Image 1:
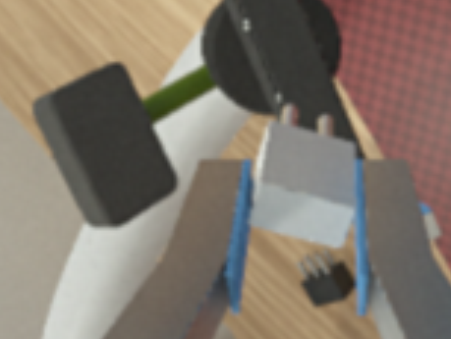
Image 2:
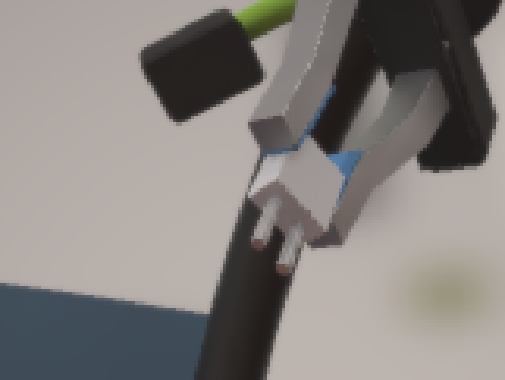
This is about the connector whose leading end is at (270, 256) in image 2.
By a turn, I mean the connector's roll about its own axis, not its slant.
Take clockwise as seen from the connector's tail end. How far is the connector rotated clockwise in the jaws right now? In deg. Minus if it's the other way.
+18
